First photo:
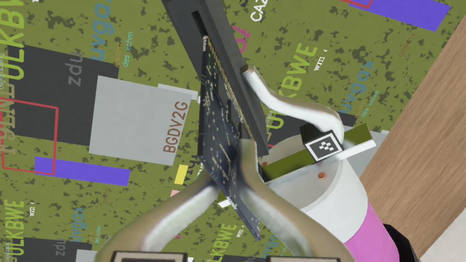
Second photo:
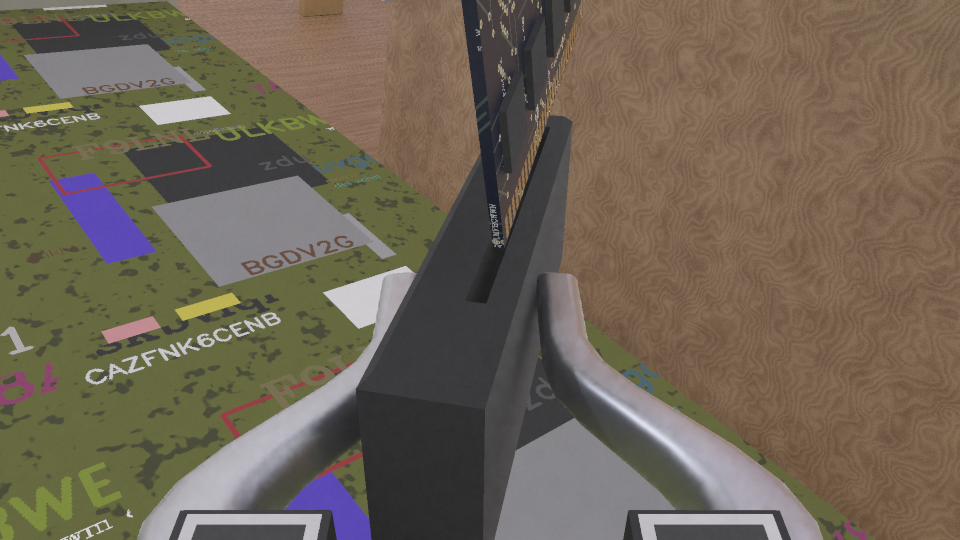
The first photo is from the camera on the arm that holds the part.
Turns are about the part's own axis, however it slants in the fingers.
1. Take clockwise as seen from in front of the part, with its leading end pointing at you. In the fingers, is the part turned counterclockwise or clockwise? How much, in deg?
18° clockwise
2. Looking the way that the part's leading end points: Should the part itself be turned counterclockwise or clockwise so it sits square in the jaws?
clockwise
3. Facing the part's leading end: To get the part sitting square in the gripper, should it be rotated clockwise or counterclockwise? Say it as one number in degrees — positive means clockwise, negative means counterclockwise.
-18
